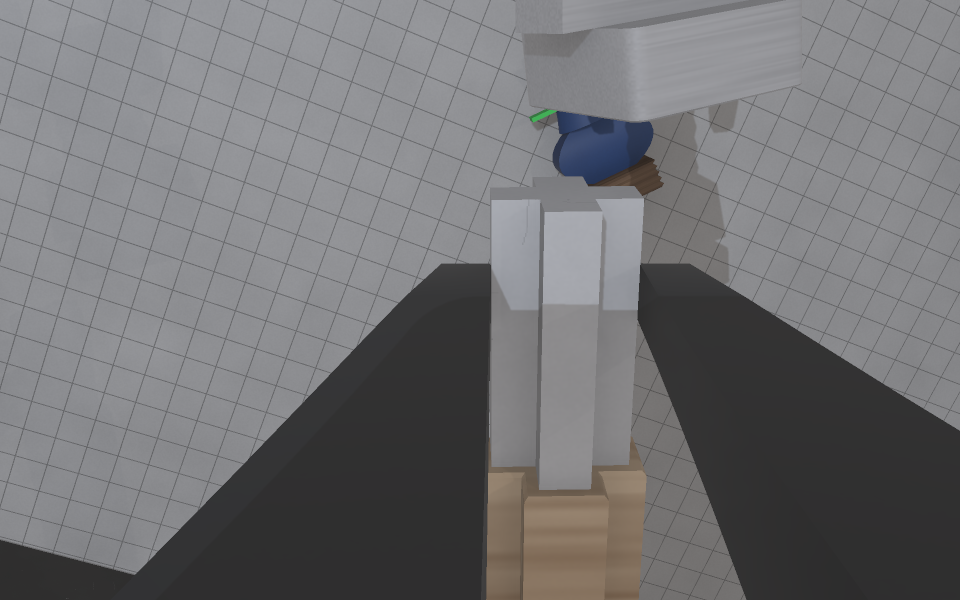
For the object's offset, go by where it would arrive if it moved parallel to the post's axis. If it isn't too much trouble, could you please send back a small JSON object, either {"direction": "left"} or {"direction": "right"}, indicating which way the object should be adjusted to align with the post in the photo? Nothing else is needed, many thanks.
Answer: {"direction": "left"}

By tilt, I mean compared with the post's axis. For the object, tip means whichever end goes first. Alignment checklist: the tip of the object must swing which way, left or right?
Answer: left

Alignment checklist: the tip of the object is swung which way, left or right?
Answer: right

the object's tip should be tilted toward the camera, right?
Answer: yes

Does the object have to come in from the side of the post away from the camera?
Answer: Yes

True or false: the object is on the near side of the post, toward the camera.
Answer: False

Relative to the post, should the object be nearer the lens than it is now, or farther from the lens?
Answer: Nearer
